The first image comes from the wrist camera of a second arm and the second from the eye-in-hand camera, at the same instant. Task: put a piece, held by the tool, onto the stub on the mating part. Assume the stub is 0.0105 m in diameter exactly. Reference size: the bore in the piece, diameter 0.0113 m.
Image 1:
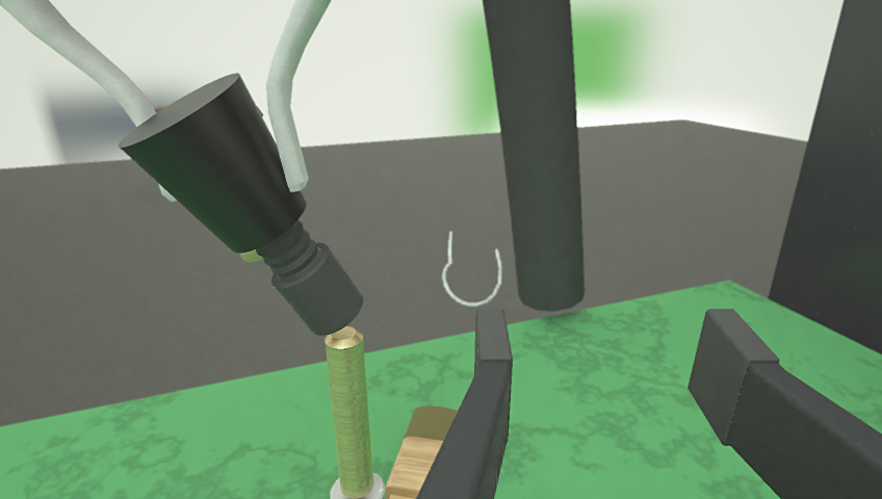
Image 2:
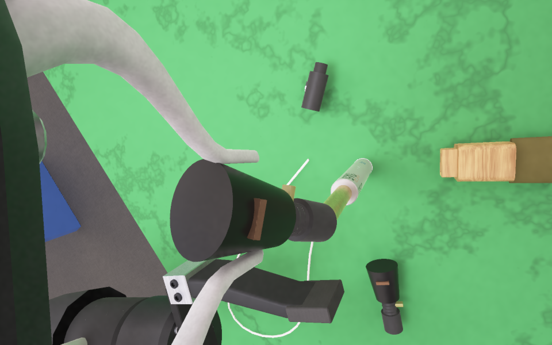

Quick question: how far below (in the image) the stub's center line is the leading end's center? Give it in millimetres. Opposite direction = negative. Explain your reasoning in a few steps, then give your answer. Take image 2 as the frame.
Leading end at [320, 222], stub at [322, 221]
Gap along the axis ≈ 5.9 mm
Pushed straight on, it lands at [323, 218]
Its miss has a component of 3.7 px toward the top of the picture
Scale that way ≈ 2.08 px/mm
Offset = 3.7 / 2.08 = 1.8 mm
Answer: -1.8
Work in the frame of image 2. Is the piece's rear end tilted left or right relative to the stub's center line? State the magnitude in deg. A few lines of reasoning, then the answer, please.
Leading end at [320, 222]
50 mm back along its center line: [235, 212]
If it were straight, that would be at [277, 278]
The difference has a component of 49.9 px left
At about 3.04 px/mm, that's 49.9 / 3.04 = 16.4 mm
Its rear end leans asin(16.4 / 50) = 19° that way, so its leading end points right
Answer: 19° left
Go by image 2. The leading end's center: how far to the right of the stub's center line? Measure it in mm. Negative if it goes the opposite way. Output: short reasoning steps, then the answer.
Leading end at [320, 222], stub at [322, 221]
Gap along the axis ≈ 5.9 mm
Pushed straight on, it lands at [323, 218]
Its miss has a component of 1.1 px right
Scale that way ≈ 2.16 px/mm
Offset = 1.1 / 2.16 = 0.5 mm
Answer: +0.5
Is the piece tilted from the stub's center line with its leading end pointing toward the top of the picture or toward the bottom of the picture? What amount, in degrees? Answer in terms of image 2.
19° down
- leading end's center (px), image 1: [336, 312]
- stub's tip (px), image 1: [343, 332]
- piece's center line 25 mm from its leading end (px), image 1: [285, 245]
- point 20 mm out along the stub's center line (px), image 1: [337, 267]
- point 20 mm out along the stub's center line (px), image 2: [310, 237]
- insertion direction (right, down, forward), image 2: [0.37, -0.17, 0.91]
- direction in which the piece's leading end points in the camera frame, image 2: [0.63, 0.18, 0.75]
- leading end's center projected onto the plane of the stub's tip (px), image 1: [338, 331]
